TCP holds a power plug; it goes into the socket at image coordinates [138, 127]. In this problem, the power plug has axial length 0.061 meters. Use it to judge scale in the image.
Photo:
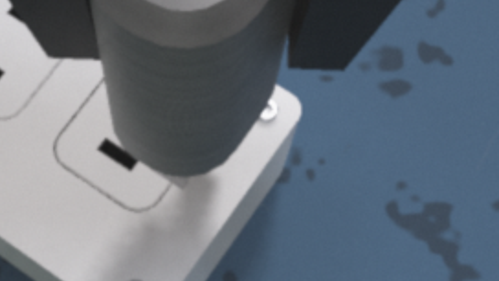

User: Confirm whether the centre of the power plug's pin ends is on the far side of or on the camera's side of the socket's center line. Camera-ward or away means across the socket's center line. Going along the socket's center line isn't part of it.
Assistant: Camera's side

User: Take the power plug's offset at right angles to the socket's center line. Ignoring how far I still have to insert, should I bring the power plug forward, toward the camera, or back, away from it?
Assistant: I should bring it back.
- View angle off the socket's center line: 23°

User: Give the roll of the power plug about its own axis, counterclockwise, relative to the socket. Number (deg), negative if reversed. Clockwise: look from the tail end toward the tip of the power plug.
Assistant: 1

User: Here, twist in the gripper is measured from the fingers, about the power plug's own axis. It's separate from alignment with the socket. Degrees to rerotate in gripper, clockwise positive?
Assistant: -31°
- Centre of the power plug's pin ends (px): (191, 148)
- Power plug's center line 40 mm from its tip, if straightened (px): (195, 27)
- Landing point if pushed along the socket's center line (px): (190, 166)
